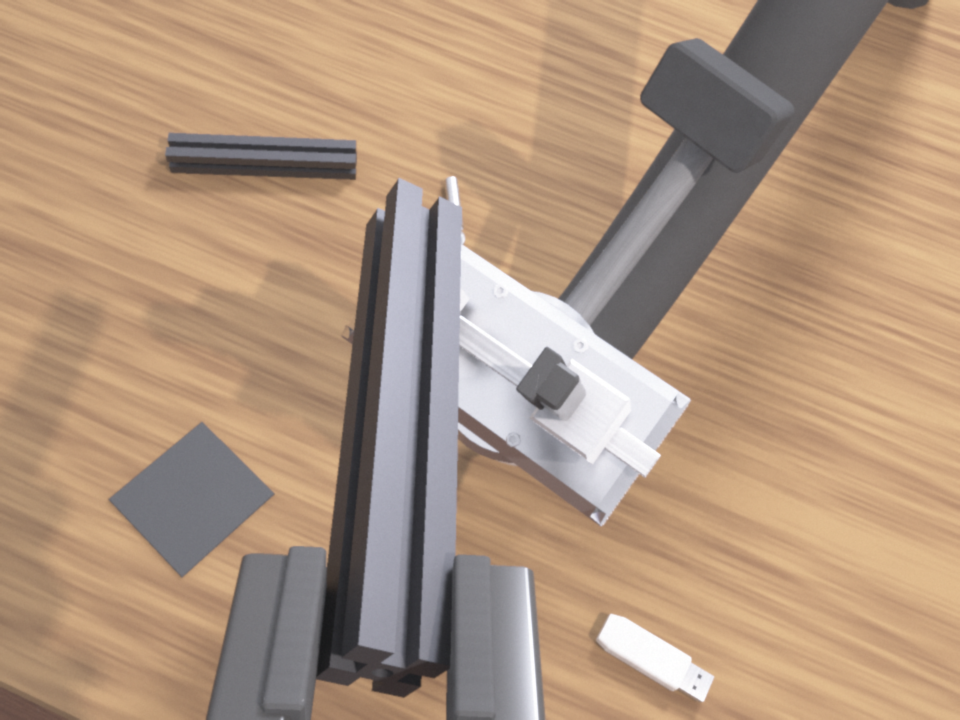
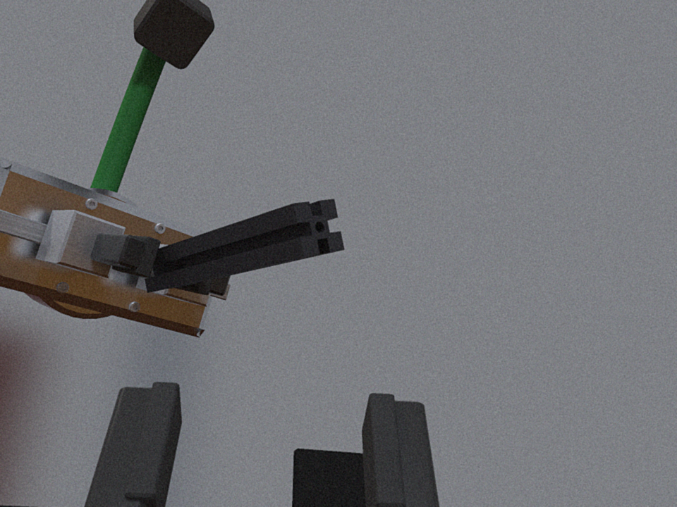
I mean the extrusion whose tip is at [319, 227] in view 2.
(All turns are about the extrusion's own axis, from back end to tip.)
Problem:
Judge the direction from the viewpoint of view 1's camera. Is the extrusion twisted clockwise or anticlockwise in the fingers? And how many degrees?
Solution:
26° clockwise

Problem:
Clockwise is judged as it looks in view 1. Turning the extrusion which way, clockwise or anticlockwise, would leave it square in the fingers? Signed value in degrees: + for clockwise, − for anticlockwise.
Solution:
-26

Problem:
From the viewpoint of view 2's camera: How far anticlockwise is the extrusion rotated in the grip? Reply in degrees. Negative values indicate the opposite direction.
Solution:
26
